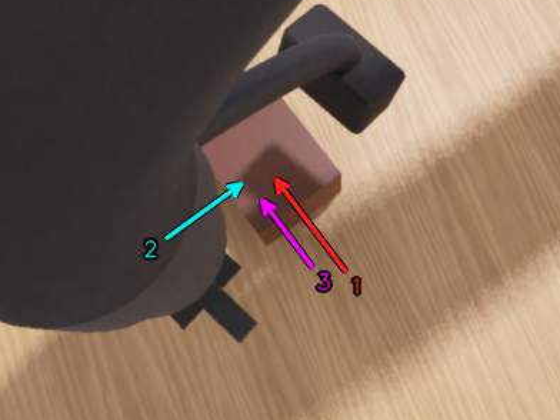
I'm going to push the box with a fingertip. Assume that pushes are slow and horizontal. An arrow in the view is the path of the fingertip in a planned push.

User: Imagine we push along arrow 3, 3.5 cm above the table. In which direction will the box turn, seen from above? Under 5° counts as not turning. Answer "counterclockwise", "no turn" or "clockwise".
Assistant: clockwise
